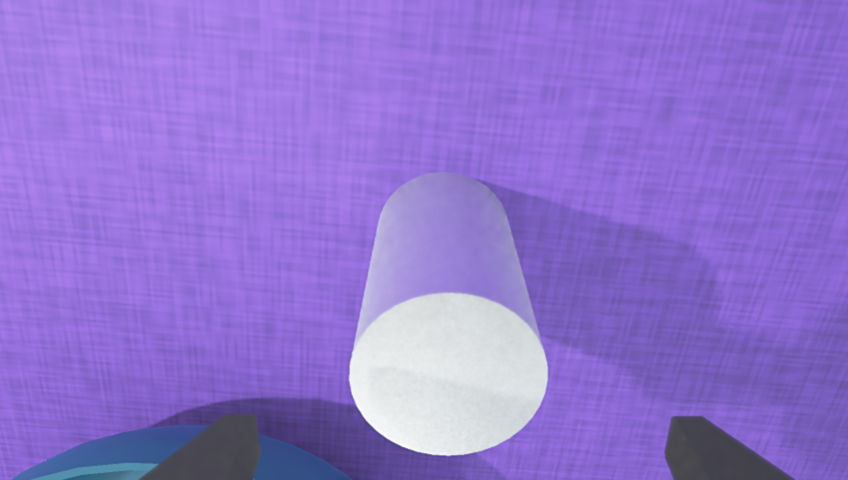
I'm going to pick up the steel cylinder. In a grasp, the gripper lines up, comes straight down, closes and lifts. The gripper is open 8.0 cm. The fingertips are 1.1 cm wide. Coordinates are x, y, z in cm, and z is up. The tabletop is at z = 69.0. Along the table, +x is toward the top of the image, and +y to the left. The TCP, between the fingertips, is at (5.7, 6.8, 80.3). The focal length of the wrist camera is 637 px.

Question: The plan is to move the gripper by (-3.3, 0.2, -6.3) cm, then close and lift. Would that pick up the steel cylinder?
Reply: No

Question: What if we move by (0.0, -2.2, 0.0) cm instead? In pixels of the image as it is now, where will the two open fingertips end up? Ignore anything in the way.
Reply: (368, 433) and (779, 435)
